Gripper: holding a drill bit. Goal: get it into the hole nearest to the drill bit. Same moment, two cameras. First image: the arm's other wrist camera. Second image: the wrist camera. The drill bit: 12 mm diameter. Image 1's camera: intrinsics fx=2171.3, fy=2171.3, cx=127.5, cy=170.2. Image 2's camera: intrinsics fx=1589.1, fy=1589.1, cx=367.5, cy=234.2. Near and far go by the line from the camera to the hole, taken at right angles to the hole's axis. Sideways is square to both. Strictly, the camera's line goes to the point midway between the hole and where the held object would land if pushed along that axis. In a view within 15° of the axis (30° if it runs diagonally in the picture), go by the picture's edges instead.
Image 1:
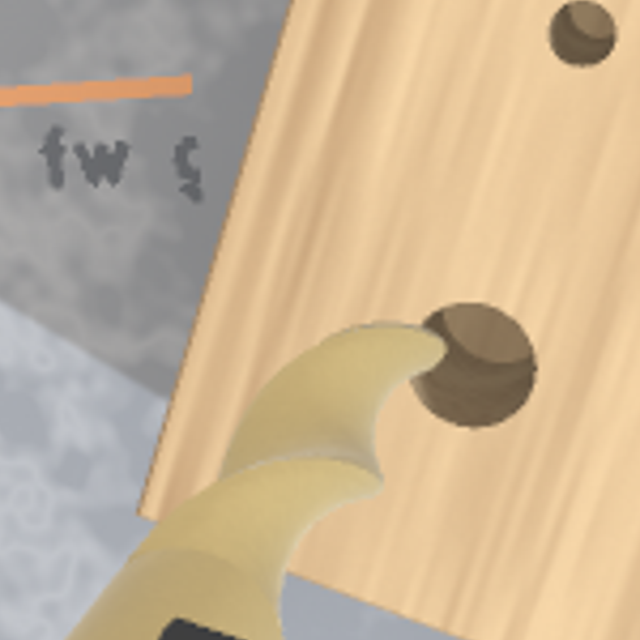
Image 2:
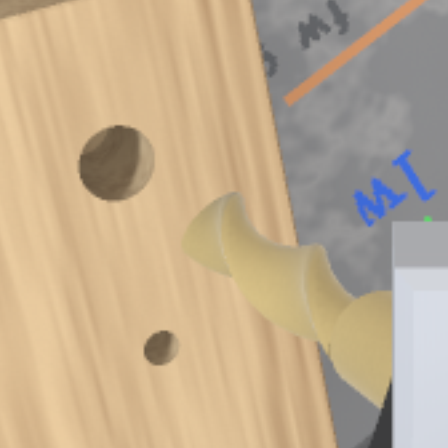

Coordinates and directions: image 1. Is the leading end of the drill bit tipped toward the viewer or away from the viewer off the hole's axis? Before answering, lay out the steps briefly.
If it were straight, the drill bit would be seen about 17° from end-on
It's seen about 22° from end-on
Its tail end leans 22 - 17 = 5° away from the viewer, so its leading end points toward the viewer
Answer: toward
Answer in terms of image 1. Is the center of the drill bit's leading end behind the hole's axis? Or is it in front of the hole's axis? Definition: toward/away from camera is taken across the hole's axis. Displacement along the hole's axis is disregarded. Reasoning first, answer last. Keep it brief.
Image 1: leading end at (378, 353), hole at (471, 365)
Image 2: leading end at (212, 223), hole at (117, 163)
Let g be the gap along the axis, d the offset away from image 1's camera, and s the offset to the right in image 1
s ≈ -7.7 mm
In image 1 it looks 2.6 mm out along the axis: 0.28 g + 0.96 d + 0.06 s = 2.6
In image 2 it looks 15.9 mm out along the axis: 0.4 g - 0.7 d - 0.59 s = 15.9
Solving: g = 22.5 mm, d = -3.4 mm
Answer: in front
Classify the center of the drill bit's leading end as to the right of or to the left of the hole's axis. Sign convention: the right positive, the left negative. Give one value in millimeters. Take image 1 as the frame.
-7.7
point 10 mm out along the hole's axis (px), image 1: (457, 393)
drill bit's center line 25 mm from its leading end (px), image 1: (310, 456)
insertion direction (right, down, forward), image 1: [0.27, -0.17, 0.95]
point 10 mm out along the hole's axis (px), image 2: (136, 182)
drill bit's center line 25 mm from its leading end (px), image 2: (275, 268)
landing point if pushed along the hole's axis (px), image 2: (165, 178)
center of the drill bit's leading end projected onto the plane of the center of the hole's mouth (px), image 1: (417, 295)
